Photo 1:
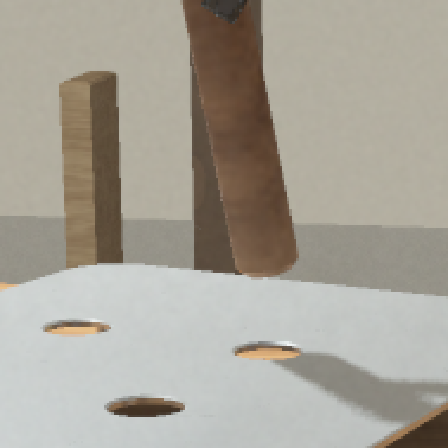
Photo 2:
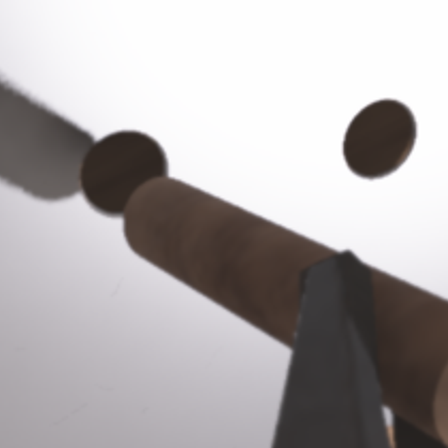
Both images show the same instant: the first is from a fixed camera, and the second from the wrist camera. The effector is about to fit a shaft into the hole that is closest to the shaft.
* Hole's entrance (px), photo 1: (268, 350)
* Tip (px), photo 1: (269, 270)
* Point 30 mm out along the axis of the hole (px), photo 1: (266, 222)
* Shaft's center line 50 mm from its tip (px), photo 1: (226, 55)
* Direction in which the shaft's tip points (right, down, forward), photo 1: [0.17, 0.92, 0.34]
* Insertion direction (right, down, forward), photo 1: [-0.01, 0.96, 0.27]
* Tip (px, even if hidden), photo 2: (157, 216)
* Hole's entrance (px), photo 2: (124, 174)
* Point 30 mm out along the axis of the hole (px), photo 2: (182, 242)
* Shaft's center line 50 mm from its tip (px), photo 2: (323, 304)
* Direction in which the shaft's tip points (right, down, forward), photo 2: [-0.50, -0.30, 0.82]
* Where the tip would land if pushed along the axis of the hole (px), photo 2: (122, 176)
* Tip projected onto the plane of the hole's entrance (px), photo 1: (270, 350)

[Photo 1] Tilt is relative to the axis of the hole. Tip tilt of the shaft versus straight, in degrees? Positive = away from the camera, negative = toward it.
+4.1°

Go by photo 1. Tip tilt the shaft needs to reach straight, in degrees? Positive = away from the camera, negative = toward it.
-4.1°

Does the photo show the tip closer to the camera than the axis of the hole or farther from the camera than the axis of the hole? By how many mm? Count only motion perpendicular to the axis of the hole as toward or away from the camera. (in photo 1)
Farther, 0.1 mm

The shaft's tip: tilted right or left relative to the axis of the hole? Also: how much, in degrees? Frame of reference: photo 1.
Right, 10.2 deg

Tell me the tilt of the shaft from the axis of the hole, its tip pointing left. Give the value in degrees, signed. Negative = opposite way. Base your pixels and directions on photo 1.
-10.2

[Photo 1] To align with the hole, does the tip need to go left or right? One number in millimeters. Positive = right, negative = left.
-0.4

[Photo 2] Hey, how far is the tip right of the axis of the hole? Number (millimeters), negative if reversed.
-0.4
